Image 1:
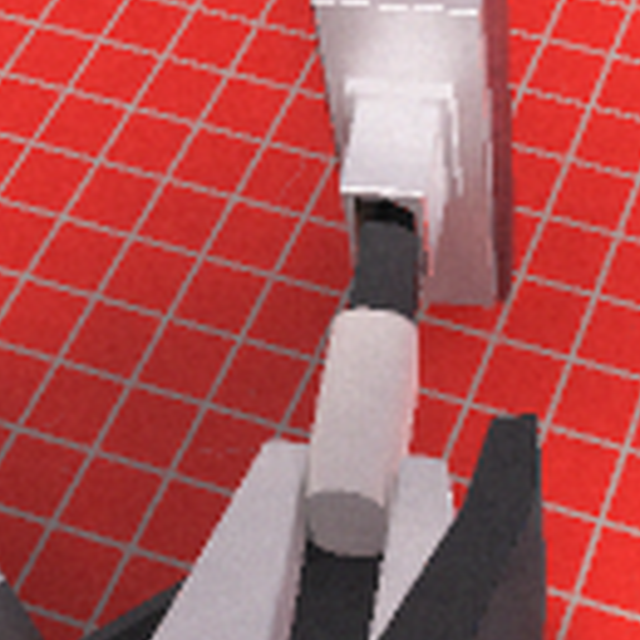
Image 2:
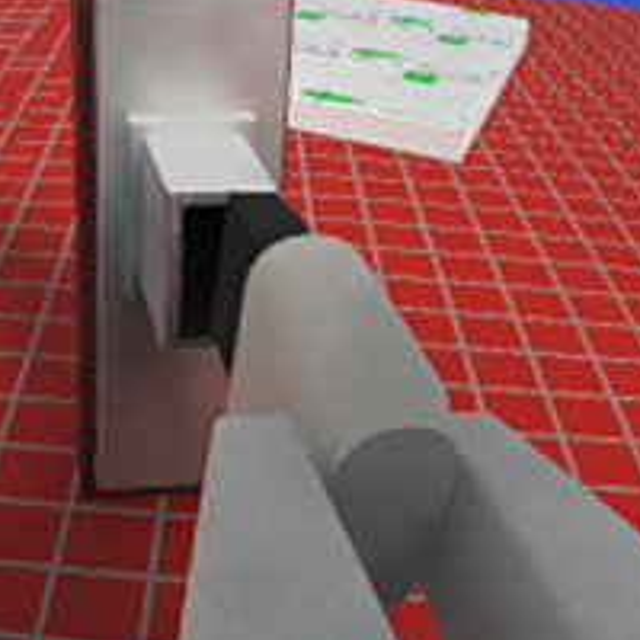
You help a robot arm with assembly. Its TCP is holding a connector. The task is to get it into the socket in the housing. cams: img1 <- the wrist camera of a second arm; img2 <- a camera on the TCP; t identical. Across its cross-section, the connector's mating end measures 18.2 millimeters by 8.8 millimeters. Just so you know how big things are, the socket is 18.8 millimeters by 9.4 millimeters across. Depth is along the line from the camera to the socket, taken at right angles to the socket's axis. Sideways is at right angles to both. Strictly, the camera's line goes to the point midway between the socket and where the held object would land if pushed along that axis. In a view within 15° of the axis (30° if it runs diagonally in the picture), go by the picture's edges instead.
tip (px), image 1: (393, 256)
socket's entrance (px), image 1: (387, 234)
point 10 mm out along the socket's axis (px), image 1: (377, 285)
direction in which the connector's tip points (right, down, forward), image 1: [0.08, -0.82, 0.57]
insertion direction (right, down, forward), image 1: [0.09, -0.81, 0.59]
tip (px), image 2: (255, 262)
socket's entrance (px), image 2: (217, 272)
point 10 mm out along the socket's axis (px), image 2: (234, 312)
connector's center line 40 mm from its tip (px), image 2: (358, 484)
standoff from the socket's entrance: 8 mm
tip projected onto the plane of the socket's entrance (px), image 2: (241, 233)
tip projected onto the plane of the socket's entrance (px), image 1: (401, 216)
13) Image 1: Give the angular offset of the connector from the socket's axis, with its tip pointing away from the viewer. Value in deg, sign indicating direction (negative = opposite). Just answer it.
-1
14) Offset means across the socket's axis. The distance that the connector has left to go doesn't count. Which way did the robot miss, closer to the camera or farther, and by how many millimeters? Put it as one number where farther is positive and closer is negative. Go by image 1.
-6 mm
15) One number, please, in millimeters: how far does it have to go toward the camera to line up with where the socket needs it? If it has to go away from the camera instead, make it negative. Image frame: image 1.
-6 mm
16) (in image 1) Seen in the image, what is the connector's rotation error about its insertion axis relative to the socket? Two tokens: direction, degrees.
clockwise 3
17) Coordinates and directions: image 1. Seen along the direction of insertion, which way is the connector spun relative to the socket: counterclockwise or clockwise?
It's spun clockwise.
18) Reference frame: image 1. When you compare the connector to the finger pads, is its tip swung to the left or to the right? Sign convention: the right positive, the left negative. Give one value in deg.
0
